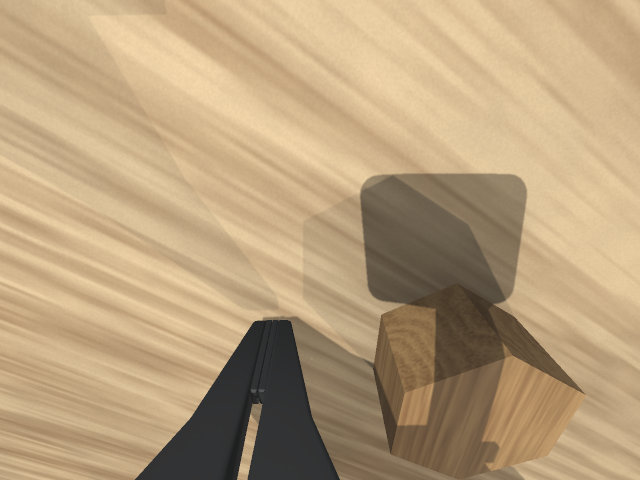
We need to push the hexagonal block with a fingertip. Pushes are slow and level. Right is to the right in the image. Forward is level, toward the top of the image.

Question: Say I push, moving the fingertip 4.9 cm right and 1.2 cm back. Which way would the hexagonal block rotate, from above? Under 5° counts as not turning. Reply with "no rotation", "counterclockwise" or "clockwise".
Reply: no rotation
